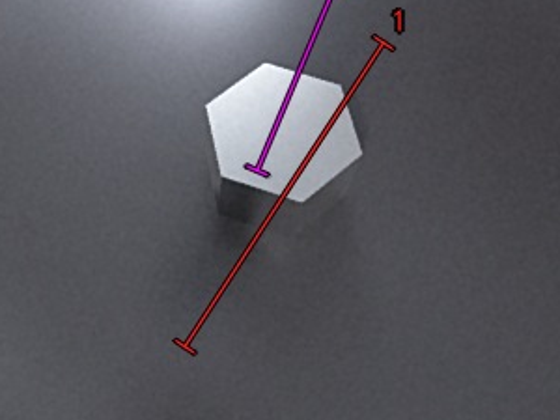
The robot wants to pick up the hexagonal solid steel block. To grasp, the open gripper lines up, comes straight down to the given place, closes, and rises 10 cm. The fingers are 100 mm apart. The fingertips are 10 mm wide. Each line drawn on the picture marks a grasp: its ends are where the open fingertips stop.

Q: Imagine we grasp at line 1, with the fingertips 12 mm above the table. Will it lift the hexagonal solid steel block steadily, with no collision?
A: Yes.
